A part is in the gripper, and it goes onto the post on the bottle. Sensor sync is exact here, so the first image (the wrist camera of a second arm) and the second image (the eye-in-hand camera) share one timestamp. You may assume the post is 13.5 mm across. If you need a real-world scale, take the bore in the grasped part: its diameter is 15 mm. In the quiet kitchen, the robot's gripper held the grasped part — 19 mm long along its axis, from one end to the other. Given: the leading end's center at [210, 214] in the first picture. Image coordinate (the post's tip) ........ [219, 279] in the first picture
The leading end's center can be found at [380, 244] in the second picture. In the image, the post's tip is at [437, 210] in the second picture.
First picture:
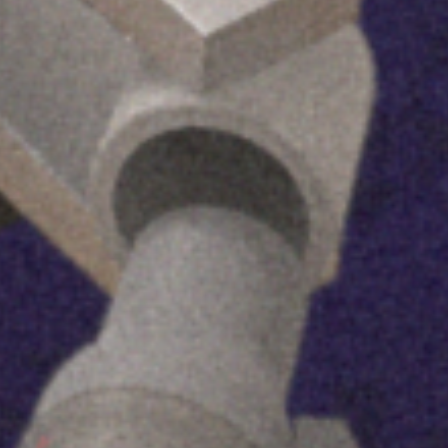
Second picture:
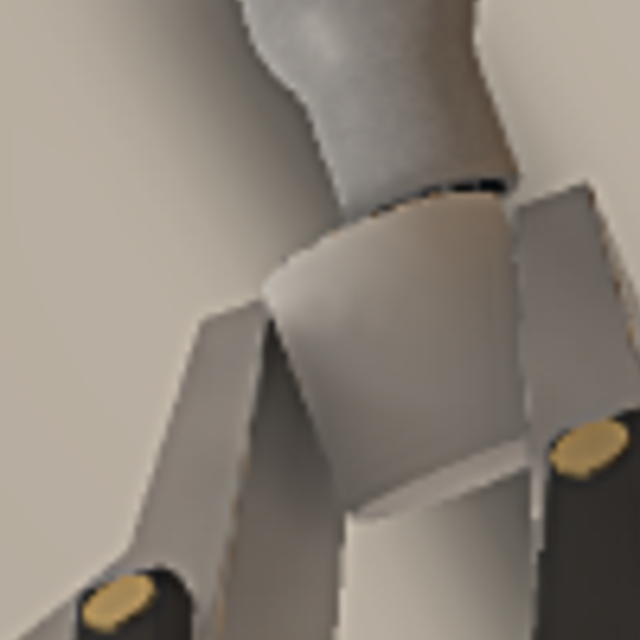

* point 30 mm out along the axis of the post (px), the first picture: [292, 38]
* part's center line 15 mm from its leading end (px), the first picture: [250, 95]
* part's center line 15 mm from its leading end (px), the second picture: [454, 429]
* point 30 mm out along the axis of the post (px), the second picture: [573, 589]
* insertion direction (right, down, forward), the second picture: [-0.33, -0.91, 0.26]
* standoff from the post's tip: 1.1 mm
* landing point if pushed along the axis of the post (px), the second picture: [376, 230]
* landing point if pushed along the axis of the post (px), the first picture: [207, 224]
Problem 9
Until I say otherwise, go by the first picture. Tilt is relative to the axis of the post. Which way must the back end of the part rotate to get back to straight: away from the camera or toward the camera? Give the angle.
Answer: Toward the camera, 2°
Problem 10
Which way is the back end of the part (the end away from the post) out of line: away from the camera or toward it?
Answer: Away from the camera
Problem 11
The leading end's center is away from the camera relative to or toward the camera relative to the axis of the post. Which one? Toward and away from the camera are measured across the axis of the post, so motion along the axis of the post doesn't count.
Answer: toward
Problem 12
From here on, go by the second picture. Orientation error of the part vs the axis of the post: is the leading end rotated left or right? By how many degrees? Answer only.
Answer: left, 2°
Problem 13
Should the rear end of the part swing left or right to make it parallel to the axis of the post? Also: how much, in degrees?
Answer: left, 2°
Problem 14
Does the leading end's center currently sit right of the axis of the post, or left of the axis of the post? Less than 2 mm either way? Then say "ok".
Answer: left
